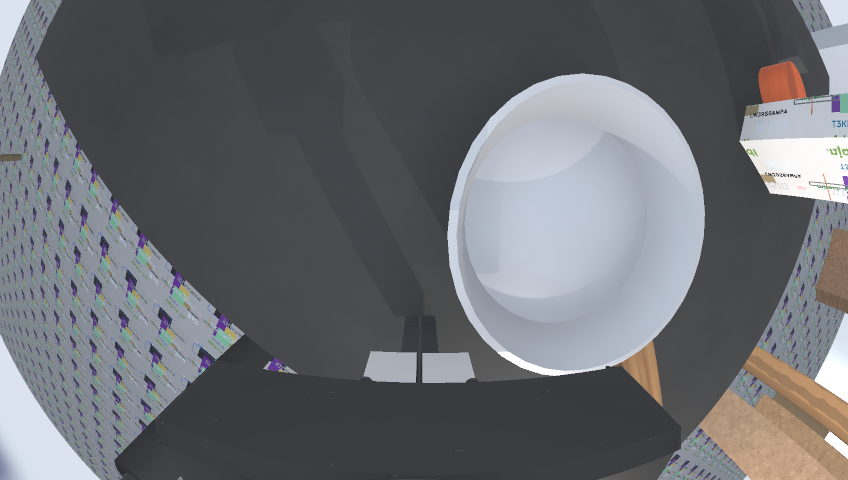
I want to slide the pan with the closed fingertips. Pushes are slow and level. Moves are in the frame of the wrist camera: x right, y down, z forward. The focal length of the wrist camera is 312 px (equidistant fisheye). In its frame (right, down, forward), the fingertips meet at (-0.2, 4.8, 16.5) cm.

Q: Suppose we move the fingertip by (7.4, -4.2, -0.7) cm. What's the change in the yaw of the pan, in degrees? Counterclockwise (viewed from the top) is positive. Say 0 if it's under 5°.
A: 0
